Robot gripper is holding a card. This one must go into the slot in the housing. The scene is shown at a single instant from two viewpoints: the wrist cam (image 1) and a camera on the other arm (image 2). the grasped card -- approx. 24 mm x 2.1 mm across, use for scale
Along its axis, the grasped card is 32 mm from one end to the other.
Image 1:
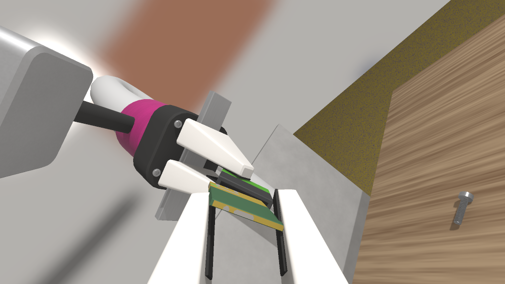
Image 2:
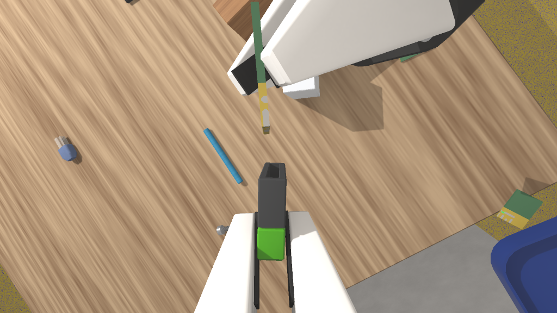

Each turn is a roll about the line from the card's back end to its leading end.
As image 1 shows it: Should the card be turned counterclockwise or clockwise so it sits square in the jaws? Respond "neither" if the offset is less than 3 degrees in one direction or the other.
Counterclockwise
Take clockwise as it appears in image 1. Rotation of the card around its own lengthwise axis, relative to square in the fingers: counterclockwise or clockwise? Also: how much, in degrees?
Clockwise, 25 degrees
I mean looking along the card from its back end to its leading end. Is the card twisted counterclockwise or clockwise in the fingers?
Clockwise
